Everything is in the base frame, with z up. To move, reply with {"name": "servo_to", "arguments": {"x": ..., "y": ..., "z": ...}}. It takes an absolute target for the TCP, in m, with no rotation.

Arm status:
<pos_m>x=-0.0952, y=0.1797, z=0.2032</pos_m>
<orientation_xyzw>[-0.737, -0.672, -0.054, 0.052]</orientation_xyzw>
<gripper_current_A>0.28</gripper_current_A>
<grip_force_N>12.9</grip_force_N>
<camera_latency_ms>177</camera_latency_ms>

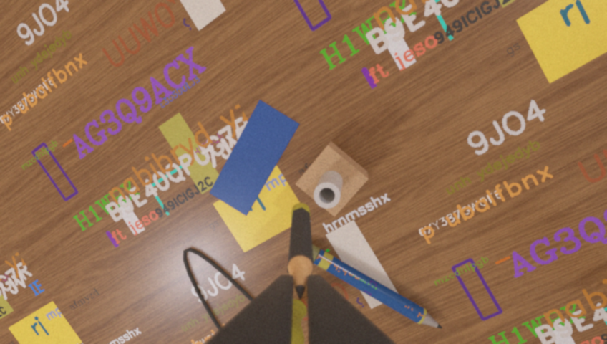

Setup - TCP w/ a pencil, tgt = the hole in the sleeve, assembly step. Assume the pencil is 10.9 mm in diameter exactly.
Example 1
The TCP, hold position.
{"name": "servo_to", "arguments": {"x": -0.0952, "y": 0.1797, "z": 0.2032}}
